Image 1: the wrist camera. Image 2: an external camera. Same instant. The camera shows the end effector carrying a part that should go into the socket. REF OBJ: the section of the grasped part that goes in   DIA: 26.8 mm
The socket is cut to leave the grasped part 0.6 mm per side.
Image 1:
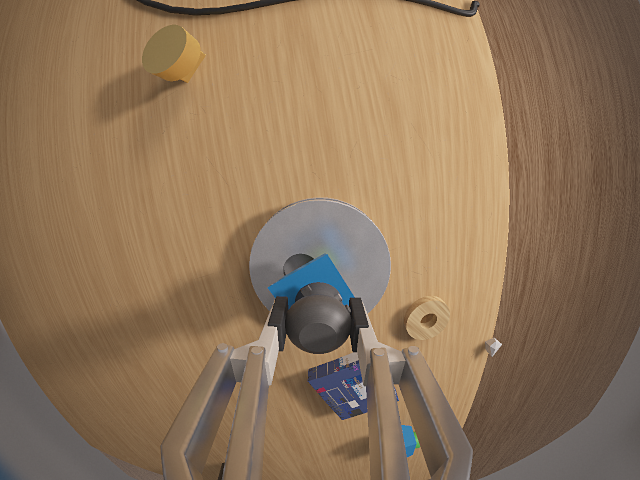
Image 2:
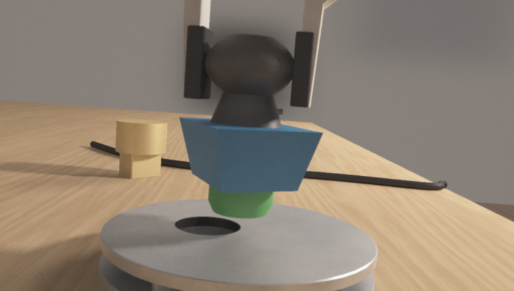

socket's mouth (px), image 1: (301, 270)
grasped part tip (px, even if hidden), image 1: (318, 278)
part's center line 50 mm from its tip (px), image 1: (318, 315)
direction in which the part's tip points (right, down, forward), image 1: [0.00, -0.29, 0.96]
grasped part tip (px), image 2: (239, 211)
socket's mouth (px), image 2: (208, 225)
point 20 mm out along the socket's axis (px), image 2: (210, 178)
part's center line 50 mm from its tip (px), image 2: (248, 89)
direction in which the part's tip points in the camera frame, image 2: [-0.07, 0.99, 0.12]
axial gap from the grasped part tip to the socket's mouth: 8.2 mm
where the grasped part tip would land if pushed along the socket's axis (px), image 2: (238, 230)
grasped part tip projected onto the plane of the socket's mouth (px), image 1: (318, 273)

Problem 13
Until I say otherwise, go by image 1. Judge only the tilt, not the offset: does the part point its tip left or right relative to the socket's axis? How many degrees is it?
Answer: 0°
